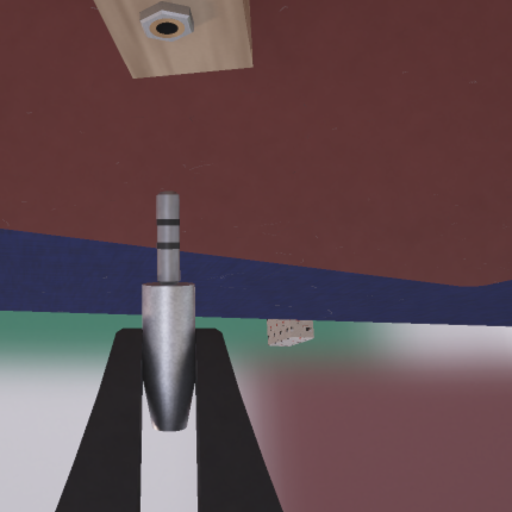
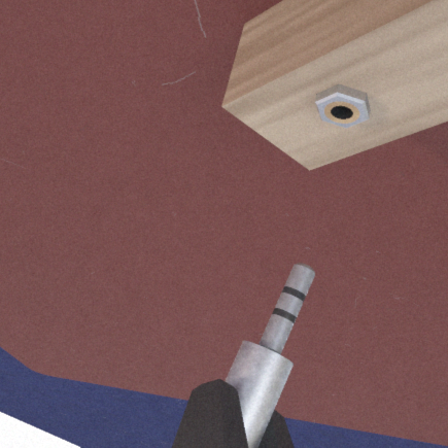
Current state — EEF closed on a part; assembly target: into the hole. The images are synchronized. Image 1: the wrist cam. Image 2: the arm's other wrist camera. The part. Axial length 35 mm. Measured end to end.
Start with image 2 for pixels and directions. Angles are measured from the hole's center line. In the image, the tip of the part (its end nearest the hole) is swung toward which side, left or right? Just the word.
right
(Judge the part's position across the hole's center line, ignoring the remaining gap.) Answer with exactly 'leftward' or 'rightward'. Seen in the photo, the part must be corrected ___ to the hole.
rightward
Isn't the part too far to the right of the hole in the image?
No
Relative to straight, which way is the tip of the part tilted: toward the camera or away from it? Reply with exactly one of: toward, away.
toward
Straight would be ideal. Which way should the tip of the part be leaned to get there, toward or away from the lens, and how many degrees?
Away from the lens, 10°
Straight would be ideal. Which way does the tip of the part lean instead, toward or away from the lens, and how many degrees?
Toward the lens, 10°
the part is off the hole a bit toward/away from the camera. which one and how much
away, 1 mm
